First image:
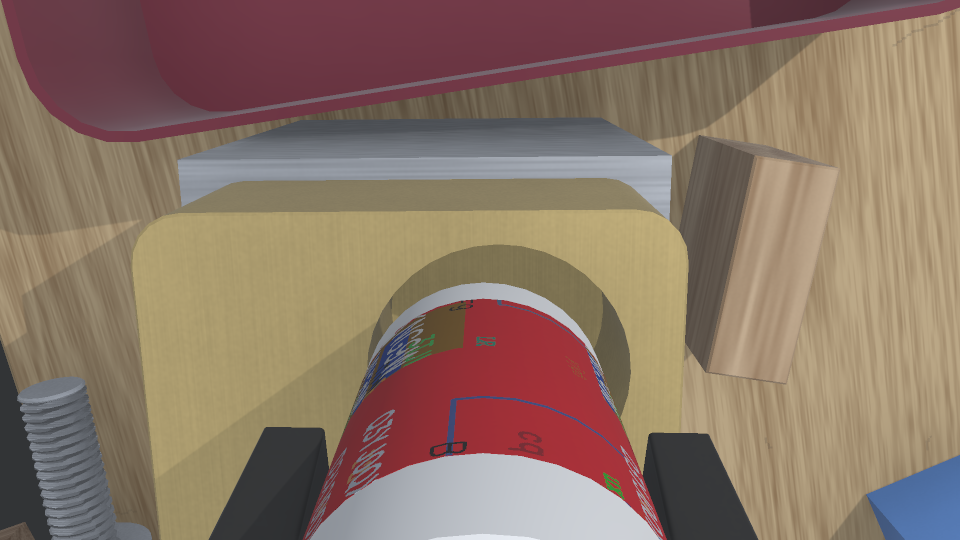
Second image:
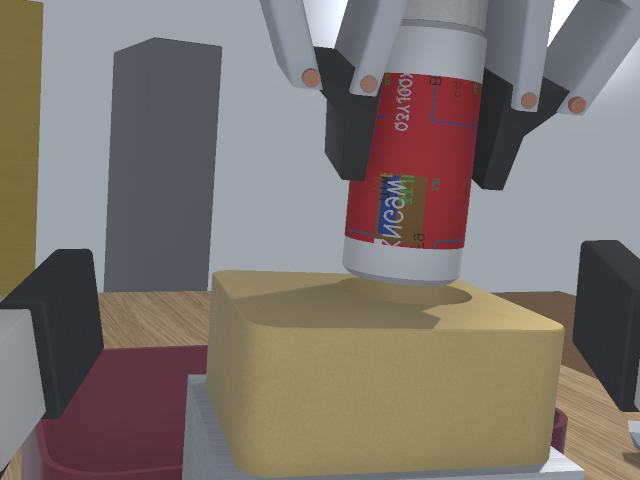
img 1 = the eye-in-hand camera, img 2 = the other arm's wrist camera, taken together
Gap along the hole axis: 4.6 mm

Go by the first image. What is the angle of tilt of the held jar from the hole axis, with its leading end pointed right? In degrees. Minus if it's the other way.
0
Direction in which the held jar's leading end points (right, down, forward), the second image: [-0.09, 0.99, 0.13]
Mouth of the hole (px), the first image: [498, 373]
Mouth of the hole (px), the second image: [403, 289]
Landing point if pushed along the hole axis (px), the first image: [484, 382]
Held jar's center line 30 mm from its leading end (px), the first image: [484, 489]
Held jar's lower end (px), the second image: [400, 275]

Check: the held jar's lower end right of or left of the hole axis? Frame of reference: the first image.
Left
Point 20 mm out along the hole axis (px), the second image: [410, 224]

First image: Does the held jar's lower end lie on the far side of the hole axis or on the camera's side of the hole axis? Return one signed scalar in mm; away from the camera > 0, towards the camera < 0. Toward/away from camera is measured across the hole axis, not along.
1.4
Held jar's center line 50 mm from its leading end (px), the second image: [417, 105]
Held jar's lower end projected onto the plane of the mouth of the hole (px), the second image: [398, 290]
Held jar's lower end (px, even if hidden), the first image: [484, 393]
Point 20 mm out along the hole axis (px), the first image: [499, 426]
